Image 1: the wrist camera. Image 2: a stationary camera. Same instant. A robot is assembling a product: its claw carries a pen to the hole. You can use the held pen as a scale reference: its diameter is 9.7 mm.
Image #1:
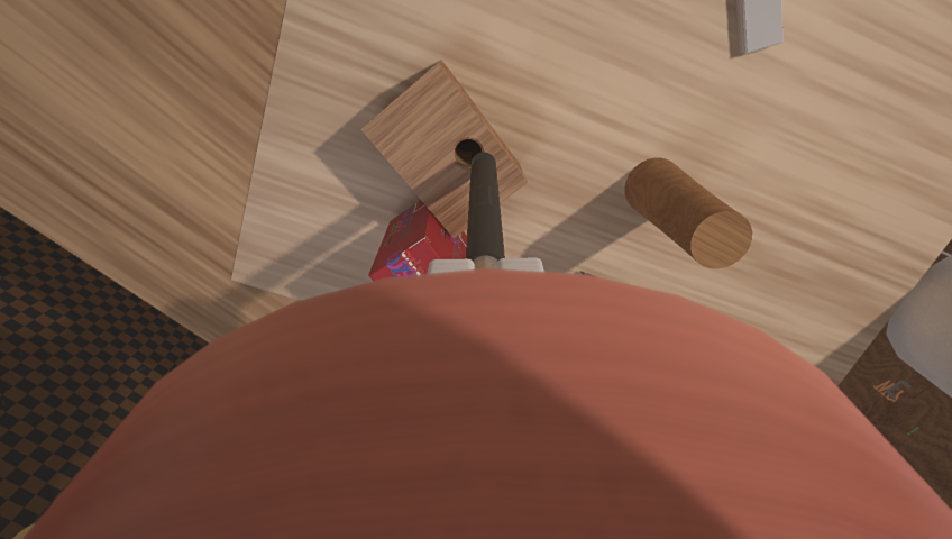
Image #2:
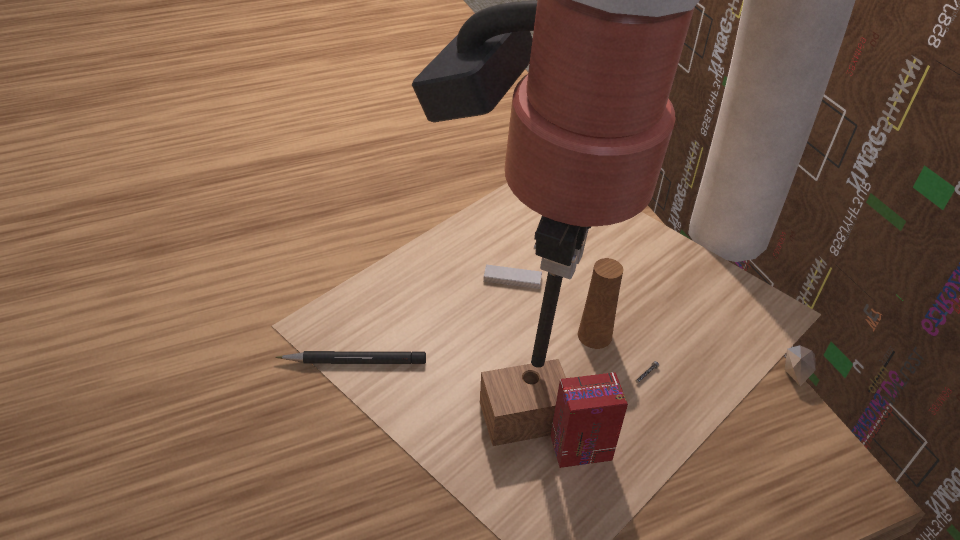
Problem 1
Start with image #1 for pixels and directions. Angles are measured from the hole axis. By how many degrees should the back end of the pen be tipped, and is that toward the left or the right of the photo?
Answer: 2°, toward the right.

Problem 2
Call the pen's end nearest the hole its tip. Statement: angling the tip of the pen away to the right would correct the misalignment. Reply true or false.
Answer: false

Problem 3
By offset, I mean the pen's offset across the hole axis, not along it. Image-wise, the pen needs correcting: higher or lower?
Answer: Higher

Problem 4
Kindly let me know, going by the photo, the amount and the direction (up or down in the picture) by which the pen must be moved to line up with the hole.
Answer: Up, 1.8 mm

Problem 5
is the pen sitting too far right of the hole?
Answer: yes

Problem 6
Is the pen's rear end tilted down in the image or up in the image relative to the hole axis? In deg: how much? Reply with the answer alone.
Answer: down, 3°

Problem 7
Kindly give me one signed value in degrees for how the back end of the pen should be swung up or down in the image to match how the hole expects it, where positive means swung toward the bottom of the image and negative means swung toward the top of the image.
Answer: -3°
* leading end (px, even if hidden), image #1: [483, 163]
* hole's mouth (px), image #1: [468, 153]
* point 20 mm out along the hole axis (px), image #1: [468, 164]
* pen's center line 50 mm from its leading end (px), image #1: [484, 207]
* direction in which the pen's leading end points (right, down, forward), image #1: [0.00, -0.46, 0.89]
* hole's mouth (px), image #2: [531, 377]
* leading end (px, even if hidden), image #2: [537, 363]
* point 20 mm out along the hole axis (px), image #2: [533, 359]
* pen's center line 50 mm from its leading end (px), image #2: [546, 317]
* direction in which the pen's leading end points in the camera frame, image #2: [-0.06, 0.68, 0.73]
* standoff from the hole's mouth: 10.5 mm
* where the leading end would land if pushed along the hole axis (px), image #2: [536, 372]
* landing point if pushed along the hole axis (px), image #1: [482, 158]

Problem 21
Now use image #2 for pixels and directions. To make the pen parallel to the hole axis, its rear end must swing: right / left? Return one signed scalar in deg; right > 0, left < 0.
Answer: -2

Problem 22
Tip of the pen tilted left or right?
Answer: Left
